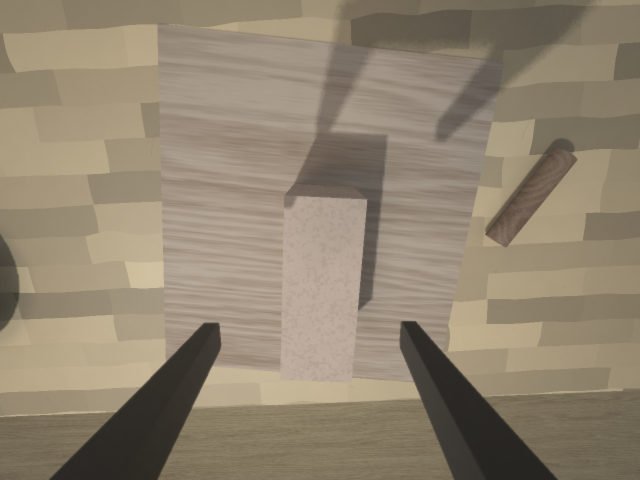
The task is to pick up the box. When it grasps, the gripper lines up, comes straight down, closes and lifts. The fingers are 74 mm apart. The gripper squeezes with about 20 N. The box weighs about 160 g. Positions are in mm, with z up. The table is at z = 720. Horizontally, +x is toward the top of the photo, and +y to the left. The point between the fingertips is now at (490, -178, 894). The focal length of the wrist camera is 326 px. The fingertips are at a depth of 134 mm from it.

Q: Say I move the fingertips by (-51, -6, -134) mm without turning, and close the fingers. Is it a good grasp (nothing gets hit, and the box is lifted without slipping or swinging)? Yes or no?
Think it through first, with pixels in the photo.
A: Open fingertips: (277, 304) and (364, 303)
Their height above the table: 40 mm
Way in: clear.
The fingers overlap it by 47 mm from their tips.
Width at the pads: 52 mm
Once gripped, the pads press on it head-on.
Weight: about 160 g
Center of mass: (320, 274), 28 mm horizontally from the middle of where it's gripped
The pads can hold that.
Answer: Yes

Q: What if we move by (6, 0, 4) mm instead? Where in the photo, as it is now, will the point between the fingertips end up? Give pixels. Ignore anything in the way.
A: (310, 325)

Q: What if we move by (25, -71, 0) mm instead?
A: (490, 275)
